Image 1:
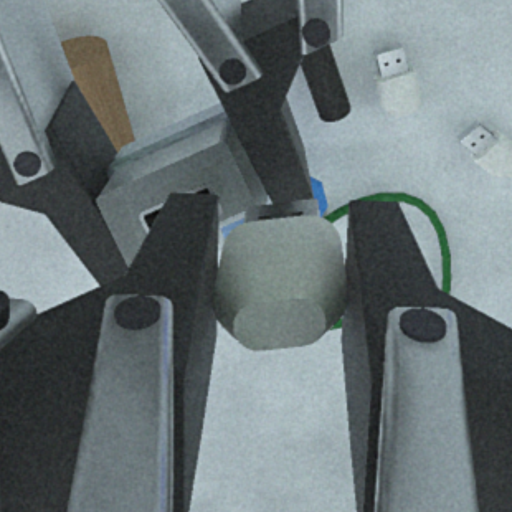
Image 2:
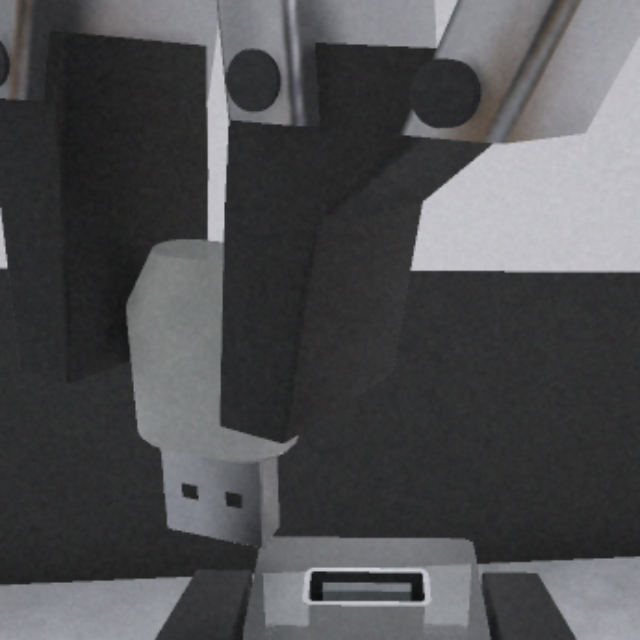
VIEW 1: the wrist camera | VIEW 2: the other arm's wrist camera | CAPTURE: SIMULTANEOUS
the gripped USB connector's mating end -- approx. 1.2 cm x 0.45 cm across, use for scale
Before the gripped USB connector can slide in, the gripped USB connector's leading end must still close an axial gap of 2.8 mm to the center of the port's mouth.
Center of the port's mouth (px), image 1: (180, 213)
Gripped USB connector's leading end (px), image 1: (283, 215)
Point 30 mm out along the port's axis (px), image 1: (148, 306)
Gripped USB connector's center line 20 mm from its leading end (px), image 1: (281, 273)
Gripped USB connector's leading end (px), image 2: (223, 528)
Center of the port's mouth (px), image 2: (366, 586)
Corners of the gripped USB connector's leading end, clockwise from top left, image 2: (185, 507), (280, 526), (264, 550), (166, 529)
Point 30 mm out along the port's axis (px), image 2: (368, 328)
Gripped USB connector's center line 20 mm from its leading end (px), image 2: (214, 367)
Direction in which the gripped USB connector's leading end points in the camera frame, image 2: [-0.01, 0.93, 0.36]
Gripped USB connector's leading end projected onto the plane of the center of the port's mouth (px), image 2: (225, 548)
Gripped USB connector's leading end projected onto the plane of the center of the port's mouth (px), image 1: (283, 208)

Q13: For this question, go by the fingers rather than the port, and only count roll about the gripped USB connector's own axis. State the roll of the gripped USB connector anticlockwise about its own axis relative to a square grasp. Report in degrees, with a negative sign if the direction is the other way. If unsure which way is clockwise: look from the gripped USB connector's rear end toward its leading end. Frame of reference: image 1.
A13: 9

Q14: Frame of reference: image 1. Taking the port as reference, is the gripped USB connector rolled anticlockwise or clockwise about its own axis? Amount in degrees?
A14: 17° clockwise

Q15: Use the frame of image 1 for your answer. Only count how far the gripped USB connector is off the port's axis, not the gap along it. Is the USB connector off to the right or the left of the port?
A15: It's off to the right.

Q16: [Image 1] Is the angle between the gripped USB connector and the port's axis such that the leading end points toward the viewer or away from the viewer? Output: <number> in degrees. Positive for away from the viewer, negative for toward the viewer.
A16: 0

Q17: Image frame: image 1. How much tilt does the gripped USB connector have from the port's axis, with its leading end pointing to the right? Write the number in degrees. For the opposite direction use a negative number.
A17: 0

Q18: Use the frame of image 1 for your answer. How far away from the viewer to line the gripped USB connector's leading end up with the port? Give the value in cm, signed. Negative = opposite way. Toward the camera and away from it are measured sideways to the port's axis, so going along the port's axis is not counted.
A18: 0.4
